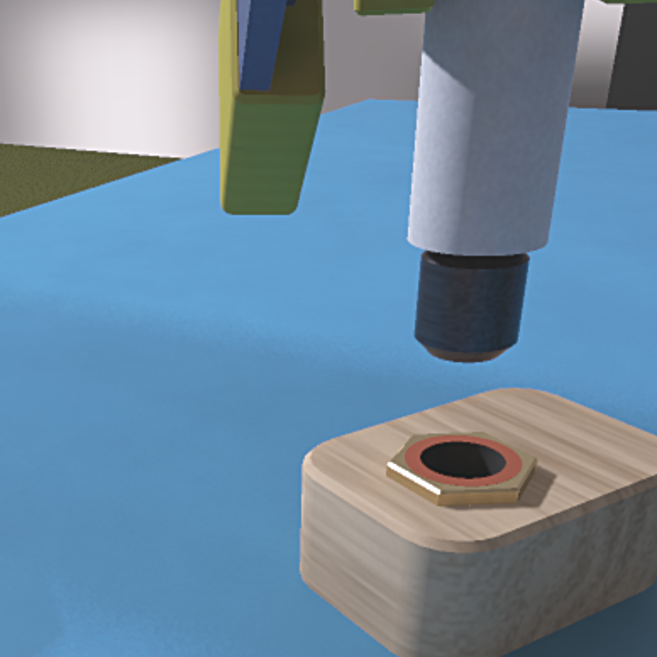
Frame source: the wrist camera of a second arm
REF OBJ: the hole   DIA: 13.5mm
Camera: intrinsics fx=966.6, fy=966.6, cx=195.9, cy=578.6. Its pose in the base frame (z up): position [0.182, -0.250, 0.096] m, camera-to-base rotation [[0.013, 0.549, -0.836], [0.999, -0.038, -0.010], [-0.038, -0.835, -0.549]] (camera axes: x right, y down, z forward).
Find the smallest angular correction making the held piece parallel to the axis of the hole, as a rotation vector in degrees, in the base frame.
[0, 2, 0]
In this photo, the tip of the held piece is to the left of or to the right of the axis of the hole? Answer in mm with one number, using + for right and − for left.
-1.7
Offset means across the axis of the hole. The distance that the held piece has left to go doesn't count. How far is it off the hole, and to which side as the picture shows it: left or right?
1.7 mm to the left
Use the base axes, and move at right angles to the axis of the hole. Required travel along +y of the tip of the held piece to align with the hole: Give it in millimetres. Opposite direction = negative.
7.4
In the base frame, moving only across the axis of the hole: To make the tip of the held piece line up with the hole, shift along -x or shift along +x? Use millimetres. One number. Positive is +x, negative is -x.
-19.3
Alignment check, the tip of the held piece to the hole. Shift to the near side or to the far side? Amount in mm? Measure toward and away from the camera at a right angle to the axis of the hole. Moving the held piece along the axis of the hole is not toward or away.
Far side, 20.6 mm
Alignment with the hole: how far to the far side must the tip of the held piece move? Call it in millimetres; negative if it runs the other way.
20.6
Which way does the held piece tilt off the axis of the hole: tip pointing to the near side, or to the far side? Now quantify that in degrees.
Near side, 2°
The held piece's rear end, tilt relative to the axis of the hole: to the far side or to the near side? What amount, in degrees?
Far side, 2°
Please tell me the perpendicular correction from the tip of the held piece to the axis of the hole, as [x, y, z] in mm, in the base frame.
[-19.3, 7.4, 0.0]
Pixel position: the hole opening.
(462, 459)
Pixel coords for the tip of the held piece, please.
(463, 351)
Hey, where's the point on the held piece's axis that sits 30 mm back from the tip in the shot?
(493, 93)
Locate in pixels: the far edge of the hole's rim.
(464, 441)
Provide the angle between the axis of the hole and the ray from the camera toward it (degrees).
64°
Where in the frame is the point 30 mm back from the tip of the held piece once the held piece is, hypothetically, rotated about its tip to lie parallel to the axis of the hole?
(494, 94)
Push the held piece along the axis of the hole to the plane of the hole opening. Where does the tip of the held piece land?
(443, 521)
